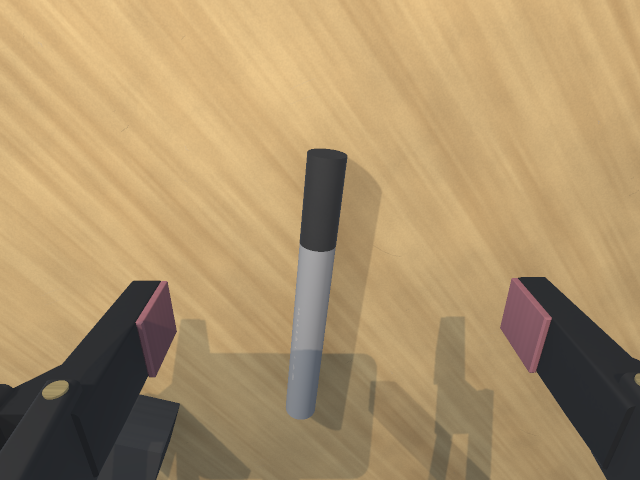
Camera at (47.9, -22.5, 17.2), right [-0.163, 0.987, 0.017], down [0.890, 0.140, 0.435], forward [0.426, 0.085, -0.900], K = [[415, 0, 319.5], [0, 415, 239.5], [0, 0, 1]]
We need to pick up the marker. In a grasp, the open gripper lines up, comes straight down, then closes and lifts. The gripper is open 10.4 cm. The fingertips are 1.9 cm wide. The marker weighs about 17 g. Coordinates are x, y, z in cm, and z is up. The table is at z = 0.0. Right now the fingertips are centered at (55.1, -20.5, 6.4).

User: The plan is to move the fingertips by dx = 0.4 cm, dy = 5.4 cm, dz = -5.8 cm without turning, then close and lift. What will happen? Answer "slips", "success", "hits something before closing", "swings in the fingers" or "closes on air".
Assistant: hits something before closing

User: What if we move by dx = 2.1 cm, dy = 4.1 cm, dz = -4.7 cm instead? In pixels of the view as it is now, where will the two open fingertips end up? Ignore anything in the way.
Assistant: (297, 296) and (530, 293)

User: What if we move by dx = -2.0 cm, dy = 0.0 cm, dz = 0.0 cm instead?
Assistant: (173, 250) and (528, 247)

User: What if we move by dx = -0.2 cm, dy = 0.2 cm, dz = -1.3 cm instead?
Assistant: (189, 280) and (495, 277)

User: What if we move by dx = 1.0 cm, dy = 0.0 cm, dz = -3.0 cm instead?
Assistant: (197, 282) and (464, 280)

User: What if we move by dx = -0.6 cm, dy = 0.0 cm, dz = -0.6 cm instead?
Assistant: (178, 280) and (503, 277)

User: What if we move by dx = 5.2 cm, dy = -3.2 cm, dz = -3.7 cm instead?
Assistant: (123, 344) and (359, 342)
